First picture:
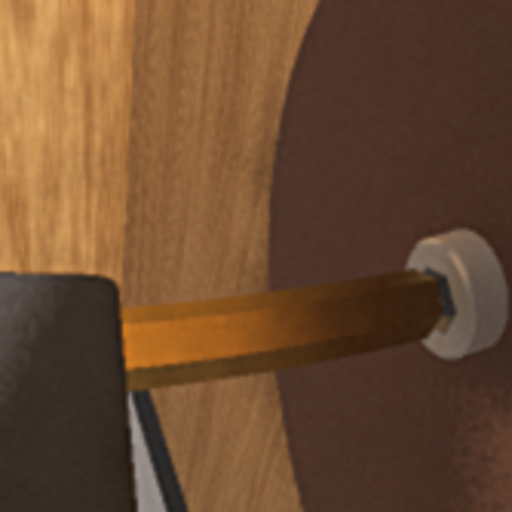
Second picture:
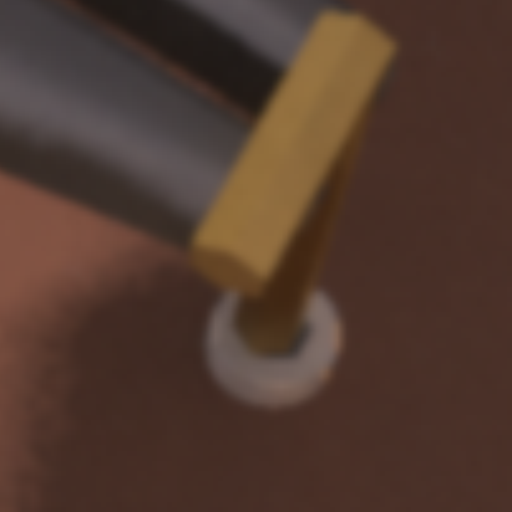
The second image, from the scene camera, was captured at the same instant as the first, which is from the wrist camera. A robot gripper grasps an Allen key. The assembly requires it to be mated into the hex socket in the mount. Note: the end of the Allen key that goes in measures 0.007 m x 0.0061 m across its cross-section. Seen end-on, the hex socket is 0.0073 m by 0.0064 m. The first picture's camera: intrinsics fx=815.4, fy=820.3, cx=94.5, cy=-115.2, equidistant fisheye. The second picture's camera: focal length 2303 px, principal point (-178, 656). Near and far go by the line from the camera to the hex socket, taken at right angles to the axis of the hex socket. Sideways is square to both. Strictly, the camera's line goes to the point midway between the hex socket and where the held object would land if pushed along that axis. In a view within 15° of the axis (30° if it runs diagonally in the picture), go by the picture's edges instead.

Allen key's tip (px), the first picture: (424, 302)
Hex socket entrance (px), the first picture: (435, 300)
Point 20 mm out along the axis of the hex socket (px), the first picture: (243, 352)
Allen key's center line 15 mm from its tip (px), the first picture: (284, 329)
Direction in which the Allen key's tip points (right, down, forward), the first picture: [0.97, 0.07, 0.25]
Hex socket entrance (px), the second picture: (276, 328)
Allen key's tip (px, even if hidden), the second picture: (267, 326)
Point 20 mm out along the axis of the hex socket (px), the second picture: (315, 220)
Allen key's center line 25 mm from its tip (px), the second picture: (296, 217)
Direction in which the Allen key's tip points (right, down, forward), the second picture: [0.09, 0.23, 0.97]
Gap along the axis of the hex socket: 2 mm
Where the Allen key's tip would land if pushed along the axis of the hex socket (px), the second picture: (263, 337)
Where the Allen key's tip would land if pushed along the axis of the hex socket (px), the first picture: (443, 296)

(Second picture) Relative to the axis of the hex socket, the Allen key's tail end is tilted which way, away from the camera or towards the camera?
Towards

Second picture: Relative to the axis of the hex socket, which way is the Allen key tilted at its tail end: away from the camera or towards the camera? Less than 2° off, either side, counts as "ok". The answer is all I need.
Towards

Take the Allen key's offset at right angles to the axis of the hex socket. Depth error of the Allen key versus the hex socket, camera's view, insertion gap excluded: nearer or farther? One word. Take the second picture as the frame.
nearer

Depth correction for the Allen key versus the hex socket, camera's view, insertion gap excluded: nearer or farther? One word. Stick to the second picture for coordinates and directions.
farther

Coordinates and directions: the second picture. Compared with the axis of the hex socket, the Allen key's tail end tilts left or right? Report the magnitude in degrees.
1.5° left

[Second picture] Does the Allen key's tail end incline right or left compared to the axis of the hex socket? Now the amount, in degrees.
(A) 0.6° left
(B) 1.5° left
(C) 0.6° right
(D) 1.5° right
B

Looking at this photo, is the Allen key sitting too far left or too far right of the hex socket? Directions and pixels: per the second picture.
It's sitting too far left.

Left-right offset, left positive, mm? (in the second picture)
1 mm
